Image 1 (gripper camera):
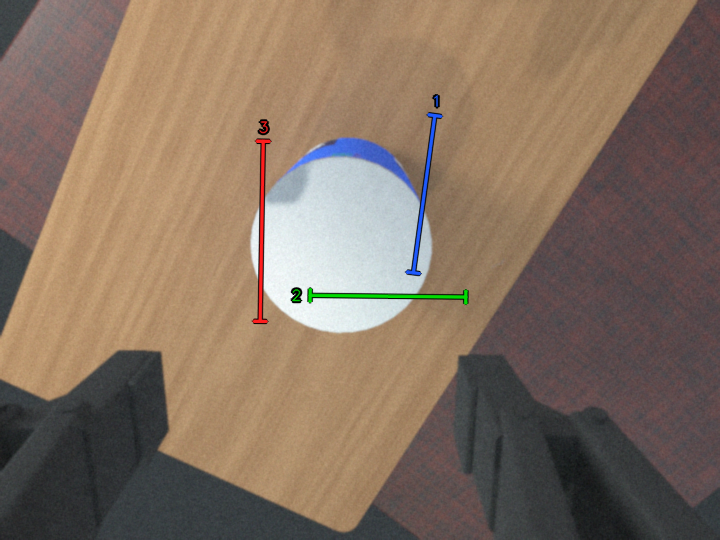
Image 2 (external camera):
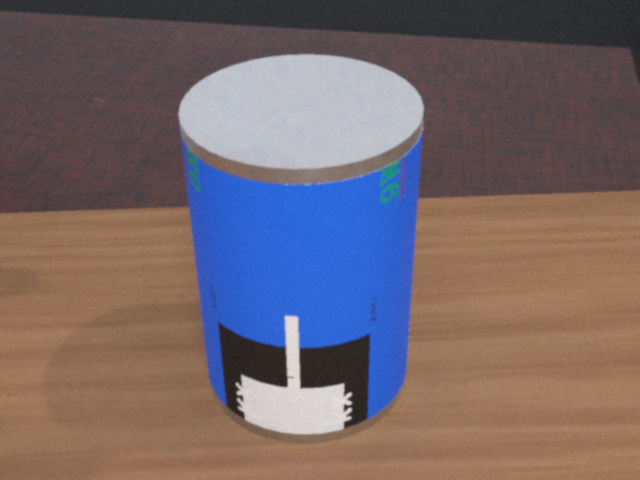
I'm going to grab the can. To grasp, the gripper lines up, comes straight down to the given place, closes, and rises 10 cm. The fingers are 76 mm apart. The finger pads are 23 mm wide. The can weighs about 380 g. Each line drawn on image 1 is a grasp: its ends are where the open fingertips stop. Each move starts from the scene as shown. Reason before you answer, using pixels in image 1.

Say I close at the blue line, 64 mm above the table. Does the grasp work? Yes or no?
Open fingertips: (413, 272) and (434, 115)
Way in: a finger hits the can at (394, 305).
Answer: No

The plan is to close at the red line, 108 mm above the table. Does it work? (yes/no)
Open fingertips: (260, 321) and (263, 141)
Way in: clear.
The fingers overlap it by 2 mm from their tips.
They meet a corner or a slope.
That's too steep for friction to hold.
Answer: no
